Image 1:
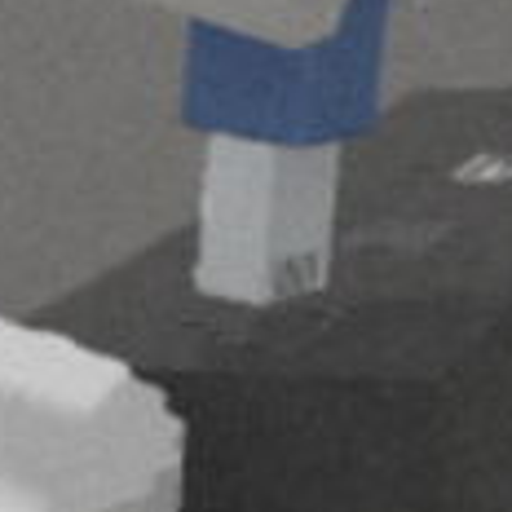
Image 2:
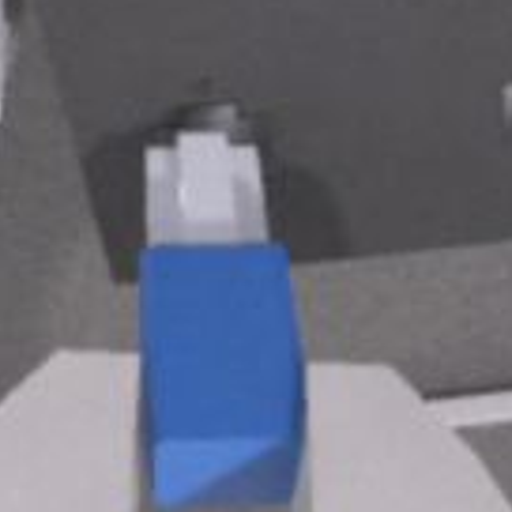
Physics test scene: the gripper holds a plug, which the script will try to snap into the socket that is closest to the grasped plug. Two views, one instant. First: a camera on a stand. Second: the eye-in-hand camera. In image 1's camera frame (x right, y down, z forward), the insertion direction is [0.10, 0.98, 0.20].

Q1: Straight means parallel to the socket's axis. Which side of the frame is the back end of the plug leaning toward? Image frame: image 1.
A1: Right
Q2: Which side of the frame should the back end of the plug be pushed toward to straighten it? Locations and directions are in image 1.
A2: Left
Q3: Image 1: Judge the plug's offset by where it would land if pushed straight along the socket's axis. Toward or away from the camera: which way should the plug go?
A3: Away from the camera
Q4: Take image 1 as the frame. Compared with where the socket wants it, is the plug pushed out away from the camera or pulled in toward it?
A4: Pulled in
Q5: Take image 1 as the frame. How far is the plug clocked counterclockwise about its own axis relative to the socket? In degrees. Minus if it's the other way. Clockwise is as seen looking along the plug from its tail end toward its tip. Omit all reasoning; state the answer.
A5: -11
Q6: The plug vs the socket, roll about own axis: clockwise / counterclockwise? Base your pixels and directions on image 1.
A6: clockwise
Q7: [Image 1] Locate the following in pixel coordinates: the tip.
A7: (261, 289)
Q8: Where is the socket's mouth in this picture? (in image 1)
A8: (280, 326)
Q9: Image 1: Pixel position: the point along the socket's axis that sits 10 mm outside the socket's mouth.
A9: (273, 220)
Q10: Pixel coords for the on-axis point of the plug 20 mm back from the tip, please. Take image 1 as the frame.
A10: (282, 73)
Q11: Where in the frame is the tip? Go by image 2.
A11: (199, 166)
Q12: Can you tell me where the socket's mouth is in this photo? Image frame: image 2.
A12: (215, 149)
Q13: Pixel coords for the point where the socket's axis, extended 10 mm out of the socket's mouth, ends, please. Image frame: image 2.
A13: (217, 210)
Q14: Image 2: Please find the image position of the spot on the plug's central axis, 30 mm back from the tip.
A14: (221, 418)
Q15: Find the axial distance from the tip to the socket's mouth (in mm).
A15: 4 mm
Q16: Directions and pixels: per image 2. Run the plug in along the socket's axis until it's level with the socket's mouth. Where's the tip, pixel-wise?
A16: (199, 144)
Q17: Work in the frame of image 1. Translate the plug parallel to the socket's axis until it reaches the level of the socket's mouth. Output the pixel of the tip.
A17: (264, 330)
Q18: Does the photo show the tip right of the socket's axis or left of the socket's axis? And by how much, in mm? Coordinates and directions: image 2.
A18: left, 2 mm
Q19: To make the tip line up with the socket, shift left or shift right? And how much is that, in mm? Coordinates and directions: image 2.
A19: right, 2 mm
